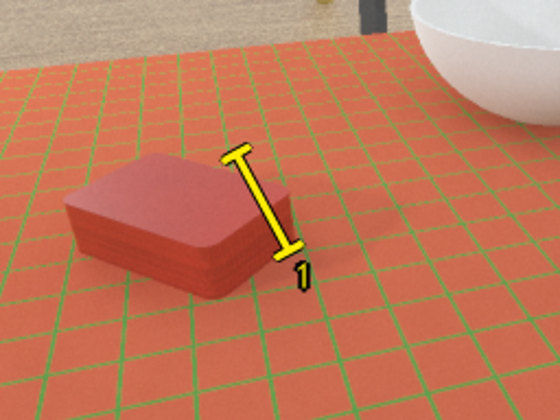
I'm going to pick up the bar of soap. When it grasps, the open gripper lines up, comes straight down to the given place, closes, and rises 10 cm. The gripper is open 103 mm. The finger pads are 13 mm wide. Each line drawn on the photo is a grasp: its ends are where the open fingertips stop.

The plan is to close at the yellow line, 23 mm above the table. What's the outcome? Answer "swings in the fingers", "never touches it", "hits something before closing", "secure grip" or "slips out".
slips out
